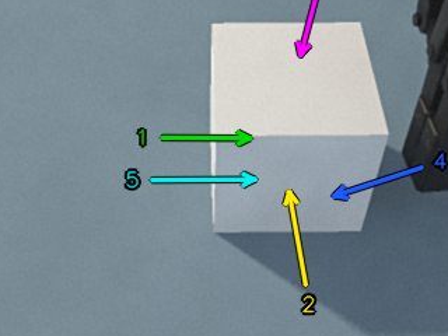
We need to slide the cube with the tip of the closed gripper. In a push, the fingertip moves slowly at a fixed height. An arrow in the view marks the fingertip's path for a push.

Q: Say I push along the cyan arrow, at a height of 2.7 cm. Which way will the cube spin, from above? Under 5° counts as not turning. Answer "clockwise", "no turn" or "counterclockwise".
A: counterclockwise
